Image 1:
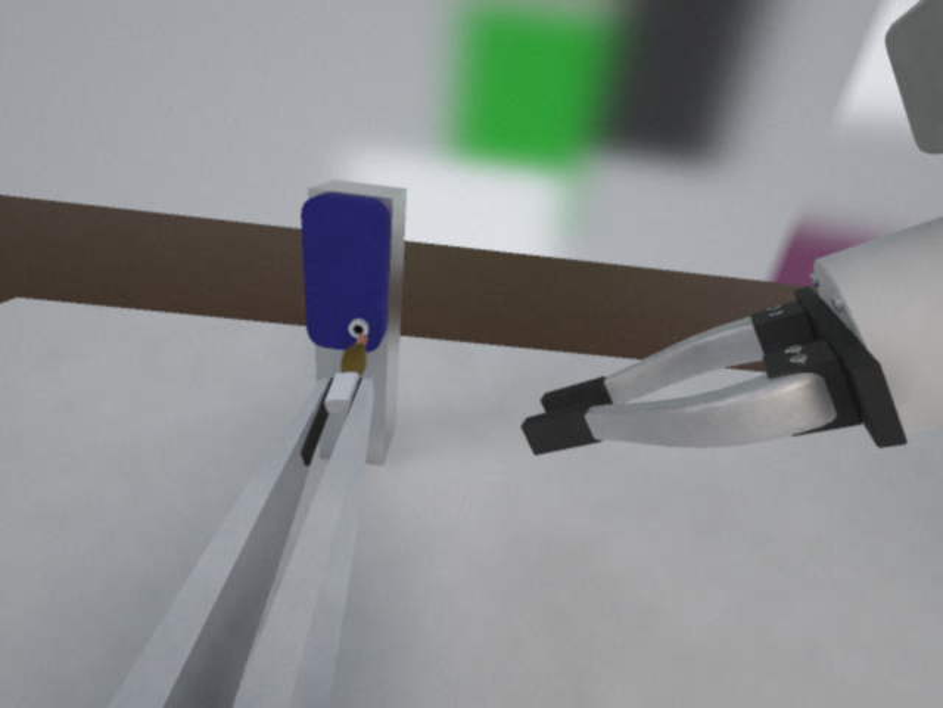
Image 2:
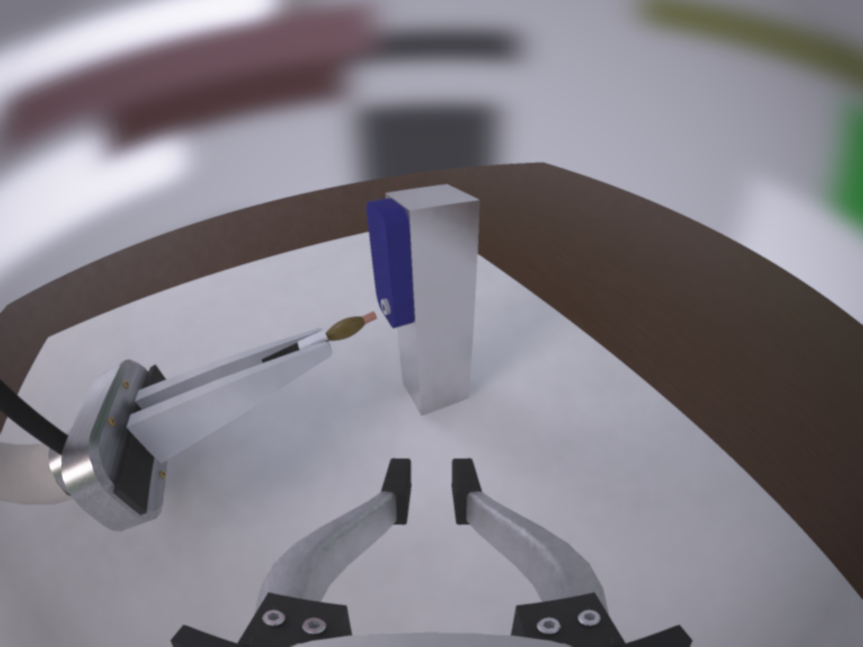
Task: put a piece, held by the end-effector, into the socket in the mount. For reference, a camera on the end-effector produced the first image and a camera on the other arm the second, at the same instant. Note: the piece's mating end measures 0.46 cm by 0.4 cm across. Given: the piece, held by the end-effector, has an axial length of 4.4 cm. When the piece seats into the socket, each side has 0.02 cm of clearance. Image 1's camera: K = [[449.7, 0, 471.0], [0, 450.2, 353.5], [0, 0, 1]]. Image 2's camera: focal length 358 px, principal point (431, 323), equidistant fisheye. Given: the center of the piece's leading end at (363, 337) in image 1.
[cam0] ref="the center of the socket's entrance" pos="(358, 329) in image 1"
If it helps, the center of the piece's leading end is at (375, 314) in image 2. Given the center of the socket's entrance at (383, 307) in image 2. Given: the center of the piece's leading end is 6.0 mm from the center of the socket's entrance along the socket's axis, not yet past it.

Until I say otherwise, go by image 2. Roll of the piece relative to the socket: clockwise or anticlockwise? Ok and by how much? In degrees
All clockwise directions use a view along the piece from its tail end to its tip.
Can't tell exactly from this view: probably between 22° clockwise and 14° anticlockwise. A closer look or another angle would help.
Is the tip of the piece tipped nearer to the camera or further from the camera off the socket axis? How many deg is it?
Nearer, 3°
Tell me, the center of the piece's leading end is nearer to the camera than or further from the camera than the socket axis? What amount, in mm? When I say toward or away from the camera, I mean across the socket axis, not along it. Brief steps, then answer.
Image 2: tip at (375, 314), socket at (383, 307)
Image 1: tip at (363, 337), socket at (358, 329)
Let g be the gap along the axis, d the offset away from image 2's camera, and s the offset downward in image 2
s ≈ 2.8 mm
In image 2 it looks 5.3 mm out along the axis: 0.98 g + 0.21 d = 5.3
In image 1 it looks 1.9 mm out along the axis: 0.47 g + 0.79 d + 0.39 s = 1.9
Solving: g = 5.9 mm, d = -2.5 mm
So: Nearer, 2.5 mm
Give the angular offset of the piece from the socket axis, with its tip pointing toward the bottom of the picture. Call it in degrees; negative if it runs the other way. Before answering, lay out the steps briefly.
Tip at (375, 314)
30 mm back along its center line: (324, 338)
If it were straight, that would be at (321, 329)
The difference has a component of 8.9 px toward the bottom of the picture
At about 1.9 px/mm, that's 8.9 / 1.9 = 4.7 mm
Its tail end leans asin(4.7 / 30) = 9° that way, so its tip points toward the top of the picture
So: -9
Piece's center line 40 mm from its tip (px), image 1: (341, 398)
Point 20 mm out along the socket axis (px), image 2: (348, 316)
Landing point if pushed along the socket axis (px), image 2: (385, 312)
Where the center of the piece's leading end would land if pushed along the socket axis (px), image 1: (366, 332)
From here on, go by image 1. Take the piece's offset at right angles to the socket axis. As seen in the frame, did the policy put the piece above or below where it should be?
Below
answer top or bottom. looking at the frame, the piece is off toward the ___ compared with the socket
bottom
